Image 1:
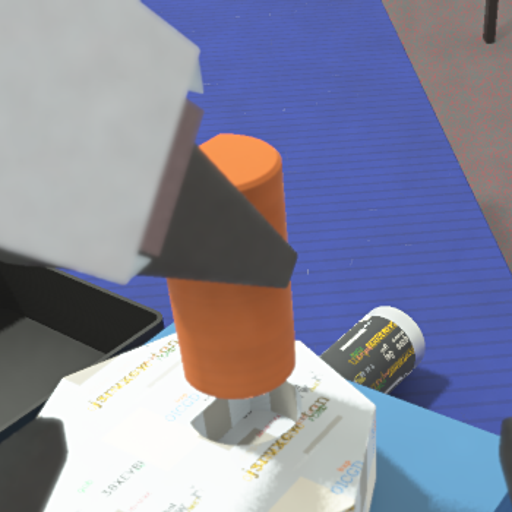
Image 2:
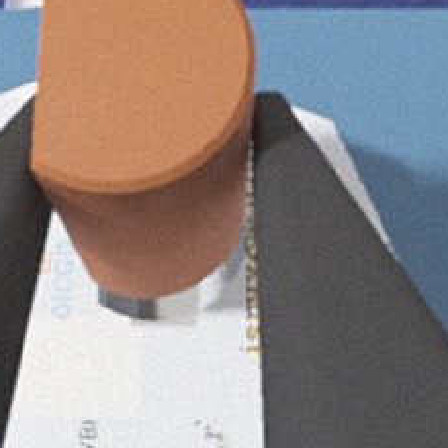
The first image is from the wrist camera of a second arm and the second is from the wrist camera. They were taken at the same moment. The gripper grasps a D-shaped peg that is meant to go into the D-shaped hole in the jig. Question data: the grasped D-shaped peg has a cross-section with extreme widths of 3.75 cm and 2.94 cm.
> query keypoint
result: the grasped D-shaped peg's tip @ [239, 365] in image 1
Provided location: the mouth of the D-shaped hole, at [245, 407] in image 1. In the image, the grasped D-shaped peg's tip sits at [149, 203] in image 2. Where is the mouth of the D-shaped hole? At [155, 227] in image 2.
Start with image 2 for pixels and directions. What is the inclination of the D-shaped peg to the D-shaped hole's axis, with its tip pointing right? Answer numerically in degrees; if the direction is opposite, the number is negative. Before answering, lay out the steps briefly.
Tip at [149, 203]
50 mm back along its center line: [129, 110]
If it were straight, that would be at [129, 110]
The difference has a component of 0.3 px right
At about 6.63 px/mm, that's 0.3 / 6.63 = 0.0 mm
Its upper end leans asin(0.0 / 50) = 0° that way
Final answer: 0

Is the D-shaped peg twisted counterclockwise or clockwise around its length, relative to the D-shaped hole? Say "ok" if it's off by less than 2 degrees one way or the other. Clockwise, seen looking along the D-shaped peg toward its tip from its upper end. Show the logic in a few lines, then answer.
Across its tip, its midline runs from [80, 203] to [219, 203]
Matched to the D-shaped hole, that would run from [80, 203] to [219, 203]
So it's rolled about 0°
Final answer: ok

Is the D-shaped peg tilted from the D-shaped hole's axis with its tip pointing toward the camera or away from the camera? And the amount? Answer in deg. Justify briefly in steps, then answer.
If it were straight, the D-shaped peg would be seen about 17° from end-on
It's seen about 17° from end-on
Its upper end leans 17 - 17 = 0°
Final answer: 0 degrees

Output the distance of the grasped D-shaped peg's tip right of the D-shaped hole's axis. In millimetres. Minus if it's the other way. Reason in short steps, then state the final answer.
Tip at [149, 203], D-shaped hole at [155, 227]
Gap along the axis ≈ 17.7 mm
Pushed straight in, it lands at [154, 227]
Its miss has a component of 0.1 px left
Scale that way ≈ 4.8 px/mm
Offset = 0.1 / 4.8 = 0.0 mm
Final answer: 0.0
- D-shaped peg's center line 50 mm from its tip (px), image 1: [222, 228]
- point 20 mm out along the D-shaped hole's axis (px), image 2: [149, 200]
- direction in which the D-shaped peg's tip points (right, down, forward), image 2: [0.00, 0.35, 0.94]
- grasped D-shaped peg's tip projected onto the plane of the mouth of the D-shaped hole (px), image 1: [245, 406]

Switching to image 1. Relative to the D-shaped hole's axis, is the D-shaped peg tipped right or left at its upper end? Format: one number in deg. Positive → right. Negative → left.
0
